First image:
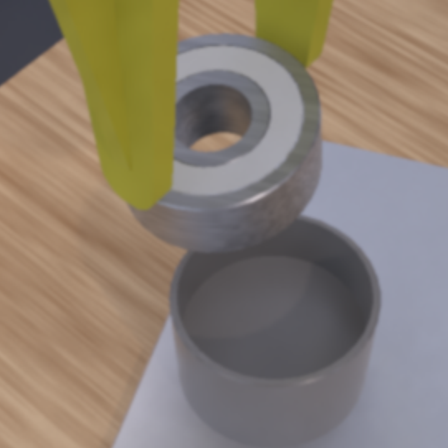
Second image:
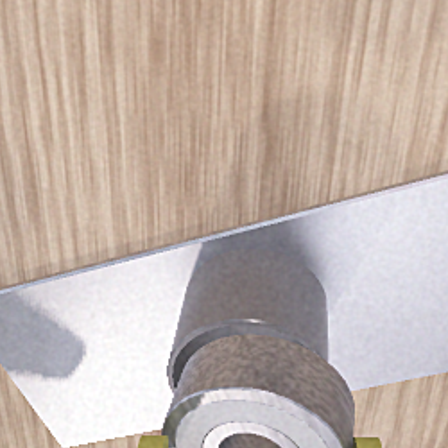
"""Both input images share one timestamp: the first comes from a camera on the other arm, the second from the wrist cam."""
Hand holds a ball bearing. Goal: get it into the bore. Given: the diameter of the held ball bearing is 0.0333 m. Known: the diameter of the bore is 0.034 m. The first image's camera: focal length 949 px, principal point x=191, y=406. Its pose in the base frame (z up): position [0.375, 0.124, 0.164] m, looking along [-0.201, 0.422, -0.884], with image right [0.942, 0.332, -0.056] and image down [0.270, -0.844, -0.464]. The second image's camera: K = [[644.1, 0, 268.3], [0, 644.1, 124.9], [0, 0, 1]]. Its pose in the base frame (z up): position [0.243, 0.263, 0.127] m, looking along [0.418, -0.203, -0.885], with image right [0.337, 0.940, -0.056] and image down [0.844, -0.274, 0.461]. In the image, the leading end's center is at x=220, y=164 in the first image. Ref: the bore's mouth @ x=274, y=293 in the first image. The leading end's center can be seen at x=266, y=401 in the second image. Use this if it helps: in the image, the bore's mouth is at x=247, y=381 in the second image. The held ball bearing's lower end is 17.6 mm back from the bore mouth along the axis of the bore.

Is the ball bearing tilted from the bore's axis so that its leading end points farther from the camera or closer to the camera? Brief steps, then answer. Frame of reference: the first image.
If it were straight, the ball bearing would be seen about 42° from end-on
It's seen about 37° from end-on
Its back end leans 42 - 37 = 5° closer to the camera, so its leading end points farther from the camera
So: farther
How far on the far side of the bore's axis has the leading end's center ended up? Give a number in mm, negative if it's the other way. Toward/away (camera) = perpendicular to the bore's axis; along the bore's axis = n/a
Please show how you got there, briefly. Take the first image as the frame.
The first image: leading end at x=220, y=164, bore at x=274, y=293
The second image: leading end at x=266, y=401, bore at x=247, y=381
Let g be the gap along the axis, d the offset away from the first image's camera, and s the offset to the right in the first image
s ≈ -9.0 mm
In the first image it looks 20.8 mm out along the axis: 0.57 g + 0.82 d + 0.04 s = 20.8
In the second image it looks 3.1 mm out along the axis: 0.76 g - 0.44 d + 0.48 s = 3.1
Solving: g = 17.6 mm, d = 13.6 mm
So: 13.6
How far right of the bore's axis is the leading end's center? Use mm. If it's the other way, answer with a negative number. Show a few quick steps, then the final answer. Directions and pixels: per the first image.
Leading end at x=220, y=164, bore at x=274, y=293
Gap along the axis ≈ 17.6 mm
Pushed straight in, it lands at x=223, y=231
Its miss has a component of 50.9 px left
Scale that way ≈ 5.67 px/mm
Offset = 50.9 / 5.67 = 9.0 mm
So: -9.0
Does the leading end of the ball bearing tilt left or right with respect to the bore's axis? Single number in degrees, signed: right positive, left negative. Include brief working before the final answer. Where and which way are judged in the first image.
Leading end at x=220, y=164
10 mm back along its center line: x=212, y=125
If it were straight, that would be at x=218, y=120
The difference has a component of 5.6 px left
At about 6.48 px/mm, that's 5.6 / 6.48 = 0.9 mm
Its back end leans asin(0.9 / 10) = 5° that way, so its leading end points right
So: 5
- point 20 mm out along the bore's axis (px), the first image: x=277, y=220
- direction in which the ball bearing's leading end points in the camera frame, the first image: [0.14, 0.37, 0.92]
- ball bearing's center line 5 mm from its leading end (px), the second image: x=261, y=423
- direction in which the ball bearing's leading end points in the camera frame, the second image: [0.19, -0.45, 0.88]
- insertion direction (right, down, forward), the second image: [0.06, -0.46, 0.89]
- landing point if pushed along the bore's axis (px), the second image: x=271, y=331
